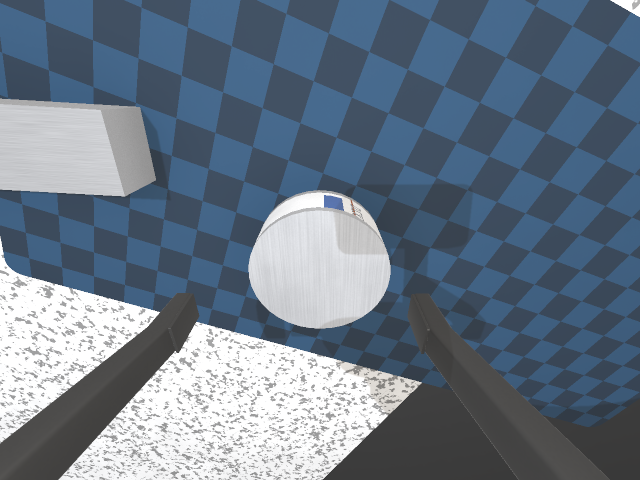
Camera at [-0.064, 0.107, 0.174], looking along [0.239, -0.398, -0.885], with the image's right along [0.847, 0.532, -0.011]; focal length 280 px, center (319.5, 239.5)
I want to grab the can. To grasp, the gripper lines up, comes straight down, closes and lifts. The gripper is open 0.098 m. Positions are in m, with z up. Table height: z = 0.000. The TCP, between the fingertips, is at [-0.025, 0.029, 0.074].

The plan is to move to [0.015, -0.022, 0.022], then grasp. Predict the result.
The fingers miss it, and close on air.

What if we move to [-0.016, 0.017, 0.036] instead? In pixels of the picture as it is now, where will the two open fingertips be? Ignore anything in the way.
[229, 282] and [391, 282]

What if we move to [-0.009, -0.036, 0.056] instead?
[196, 364] and [353, 365]

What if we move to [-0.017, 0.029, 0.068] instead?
[218, 303] and [419, 303]

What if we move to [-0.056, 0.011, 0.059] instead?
[137, 283] and [330, 283]

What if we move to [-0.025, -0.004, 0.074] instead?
[173, 346] and [366, 347]

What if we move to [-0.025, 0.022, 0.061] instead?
[202, 296] and [393, 296]

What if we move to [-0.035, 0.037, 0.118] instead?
[116, 371] and [439, 373]
